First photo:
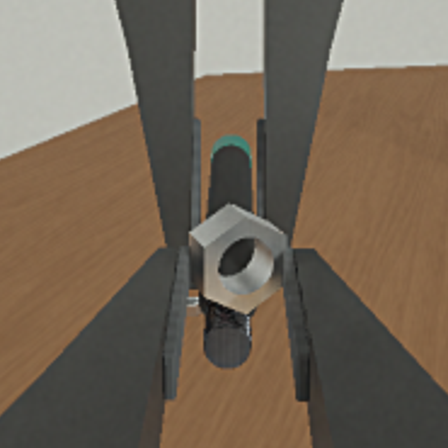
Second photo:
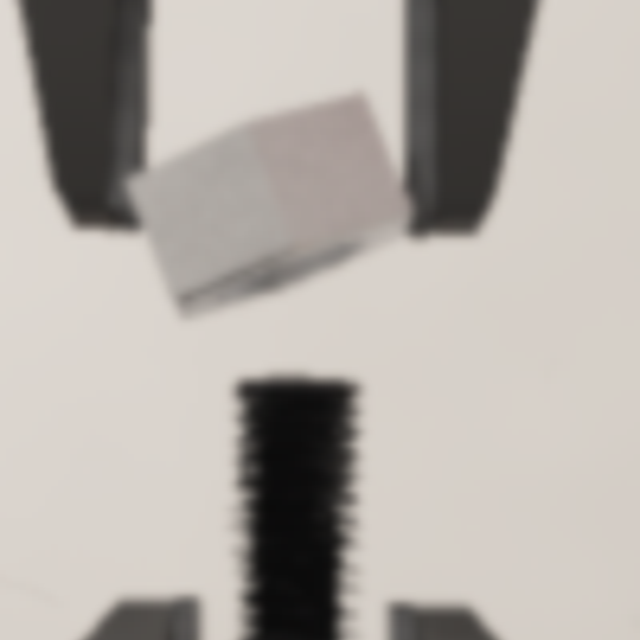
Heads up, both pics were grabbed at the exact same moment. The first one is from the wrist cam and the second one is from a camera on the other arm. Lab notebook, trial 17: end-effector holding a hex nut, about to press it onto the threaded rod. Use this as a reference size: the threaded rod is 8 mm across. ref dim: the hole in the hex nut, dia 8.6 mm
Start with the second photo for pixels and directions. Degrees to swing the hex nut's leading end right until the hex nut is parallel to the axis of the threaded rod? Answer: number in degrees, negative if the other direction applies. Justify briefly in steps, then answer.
Leading end at [293, 271]
10 mm back along its center line: [224, 92]
If it were straight, that would be at [296, 82]
The difference has a component of 71.6 px left
At about 19.19 px/mm, that's 71.6 / 19.19 = 3.7 mm
Its back end leans asin(3.7 / 10) = 22° that way, so its leading end points right
Answer: -22
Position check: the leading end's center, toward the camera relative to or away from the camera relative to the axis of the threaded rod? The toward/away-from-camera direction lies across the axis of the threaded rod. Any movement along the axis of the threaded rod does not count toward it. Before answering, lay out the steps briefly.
The second photo: leading end at [293, 271], threaded rod at [298, 383]
The first photo: leading end at [229, 249], threaded rod at [227, 348]
Let g be the gap along the axis, d the offset away from the second photo's camera, and s the offset to the right in the second photo
s ≈ -0.3 mm
In the second photo it looks 5.7 mm out along the axis: 0.99 g - 0.12 d = 5.7
In the first photo it looks -14.2 mm out along the axis: 0.5 g + 0.86 d + 0.02 s = -14.2
Solving: g = 3.5 mm, d = -18.5 mm
Answer: toward
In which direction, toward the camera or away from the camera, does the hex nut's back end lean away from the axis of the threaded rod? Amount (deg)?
toward, 3°
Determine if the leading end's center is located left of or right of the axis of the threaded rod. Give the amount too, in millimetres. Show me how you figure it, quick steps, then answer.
Leading end at [293, 271], threaded rod at [298, 383]
Gap along the axis ≈ 3.5 mm
Pushed straight on, it lands at [292, 338]
Its miss has a component of 6.2 px left
Scale that way ≈ 18.24 px/mm
Offset = 6.2 / 18.24 = 0.3 mm
Answer: left, 0.3 mm
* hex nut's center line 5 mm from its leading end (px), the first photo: [241, 261]
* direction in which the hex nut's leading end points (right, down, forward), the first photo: [-0.34, -0.16, 0.93]
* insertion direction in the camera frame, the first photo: [0.03, -0.21, 0.98]
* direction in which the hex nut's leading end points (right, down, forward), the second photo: [0.35, 0.92, -0.19]
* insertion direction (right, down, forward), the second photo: [-0.03, 0.97, -0.23]
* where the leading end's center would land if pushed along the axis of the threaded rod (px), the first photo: [229, 240]
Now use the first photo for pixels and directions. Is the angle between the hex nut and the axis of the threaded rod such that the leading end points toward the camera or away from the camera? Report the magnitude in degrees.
away, 3°
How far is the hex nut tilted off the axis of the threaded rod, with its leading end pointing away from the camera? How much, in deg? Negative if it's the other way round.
3
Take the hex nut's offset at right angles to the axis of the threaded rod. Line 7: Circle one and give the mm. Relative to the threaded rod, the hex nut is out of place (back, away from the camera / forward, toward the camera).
Forward, toward the camera, 18.4 mm
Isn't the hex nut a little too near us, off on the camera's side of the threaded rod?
Yes
